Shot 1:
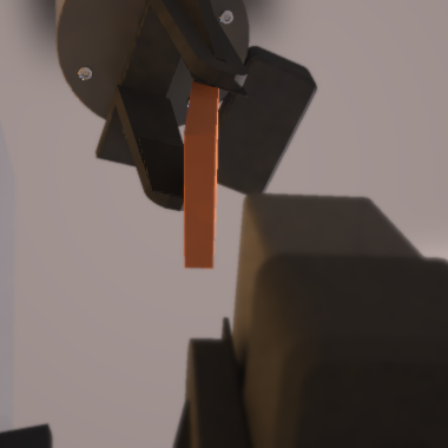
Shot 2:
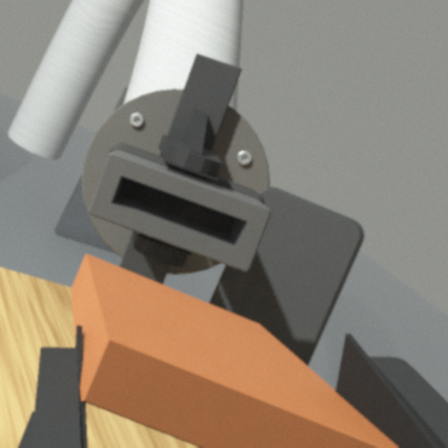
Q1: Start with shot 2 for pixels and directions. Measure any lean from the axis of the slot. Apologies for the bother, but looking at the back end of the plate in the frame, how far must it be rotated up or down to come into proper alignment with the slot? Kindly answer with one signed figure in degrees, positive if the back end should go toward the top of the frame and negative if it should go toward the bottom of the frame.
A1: -2°
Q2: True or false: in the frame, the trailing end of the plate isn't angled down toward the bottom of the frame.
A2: True
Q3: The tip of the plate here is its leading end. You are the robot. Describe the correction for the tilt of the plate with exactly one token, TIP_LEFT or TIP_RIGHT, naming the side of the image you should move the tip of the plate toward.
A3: TIP_RIGHT
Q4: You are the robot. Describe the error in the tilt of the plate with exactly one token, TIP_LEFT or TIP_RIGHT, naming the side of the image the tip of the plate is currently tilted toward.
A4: TIP_LEFT
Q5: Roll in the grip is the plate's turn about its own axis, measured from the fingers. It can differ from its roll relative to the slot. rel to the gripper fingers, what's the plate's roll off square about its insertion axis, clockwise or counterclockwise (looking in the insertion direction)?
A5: clockwise
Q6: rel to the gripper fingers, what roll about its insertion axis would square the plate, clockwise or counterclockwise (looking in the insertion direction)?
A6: counterclockwise
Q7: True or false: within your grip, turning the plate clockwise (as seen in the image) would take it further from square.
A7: True
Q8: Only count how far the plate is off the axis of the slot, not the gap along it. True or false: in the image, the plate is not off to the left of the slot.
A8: False
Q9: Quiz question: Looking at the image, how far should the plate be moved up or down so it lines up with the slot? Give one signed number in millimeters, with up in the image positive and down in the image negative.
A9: +9.2 mm
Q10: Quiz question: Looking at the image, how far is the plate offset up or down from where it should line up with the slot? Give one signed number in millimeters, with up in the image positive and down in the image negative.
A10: -9.2 mm
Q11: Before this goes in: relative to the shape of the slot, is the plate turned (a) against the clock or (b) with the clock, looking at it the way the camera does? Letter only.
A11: b
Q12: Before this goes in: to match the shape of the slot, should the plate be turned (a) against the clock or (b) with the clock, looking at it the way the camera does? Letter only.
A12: a
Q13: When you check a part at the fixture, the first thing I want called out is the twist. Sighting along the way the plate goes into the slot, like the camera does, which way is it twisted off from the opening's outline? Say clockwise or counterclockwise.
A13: clockwise
